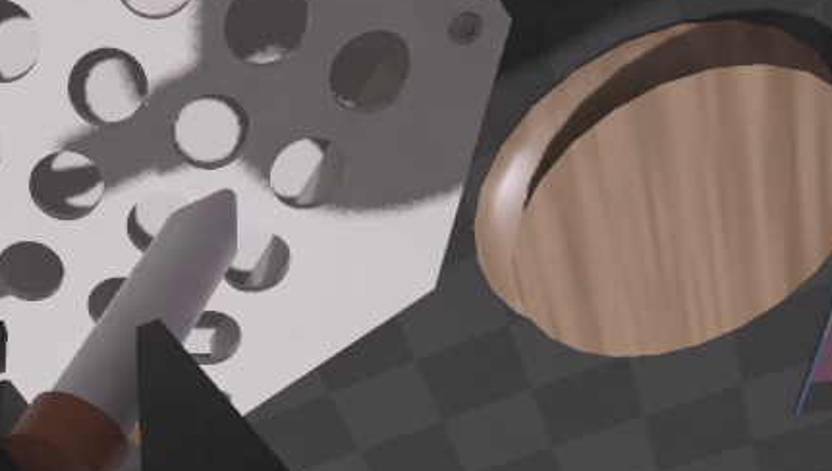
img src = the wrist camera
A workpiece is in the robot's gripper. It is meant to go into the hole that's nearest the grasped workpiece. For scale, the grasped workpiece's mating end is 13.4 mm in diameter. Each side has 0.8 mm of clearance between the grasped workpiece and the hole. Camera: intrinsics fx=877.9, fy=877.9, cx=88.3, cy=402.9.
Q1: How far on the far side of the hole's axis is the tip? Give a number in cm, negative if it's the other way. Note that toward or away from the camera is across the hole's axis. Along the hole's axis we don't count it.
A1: 0.40

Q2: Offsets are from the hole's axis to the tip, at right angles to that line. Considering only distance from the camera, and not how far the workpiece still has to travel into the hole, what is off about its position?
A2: It is too far from the camera

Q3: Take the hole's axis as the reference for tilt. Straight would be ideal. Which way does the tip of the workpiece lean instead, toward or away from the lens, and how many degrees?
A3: Toward the lens, 9°

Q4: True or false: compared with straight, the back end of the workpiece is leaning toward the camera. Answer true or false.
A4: false

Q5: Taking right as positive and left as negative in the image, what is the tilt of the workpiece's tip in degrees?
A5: 28°

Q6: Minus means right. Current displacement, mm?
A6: -1.3 mm

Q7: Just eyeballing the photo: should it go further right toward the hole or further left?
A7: It should go further left.

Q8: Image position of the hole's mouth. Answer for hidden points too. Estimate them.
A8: (210, 132)

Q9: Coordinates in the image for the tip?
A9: (228, 195)

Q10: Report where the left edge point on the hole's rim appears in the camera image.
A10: (172, 141)

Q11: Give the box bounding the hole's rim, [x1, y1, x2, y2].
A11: [171, 94, 250, 169]

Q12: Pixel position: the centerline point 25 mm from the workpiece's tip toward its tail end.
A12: (168, 288)

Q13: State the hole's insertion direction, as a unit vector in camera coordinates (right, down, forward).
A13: [0.05, -0.63, 0.77]

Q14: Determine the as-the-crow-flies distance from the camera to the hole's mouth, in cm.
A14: 17.8 cm

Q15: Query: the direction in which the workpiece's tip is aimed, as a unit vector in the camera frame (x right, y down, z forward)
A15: [0.47, -0.73, 0.50]

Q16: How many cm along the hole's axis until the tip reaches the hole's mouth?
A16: 1.95 cm
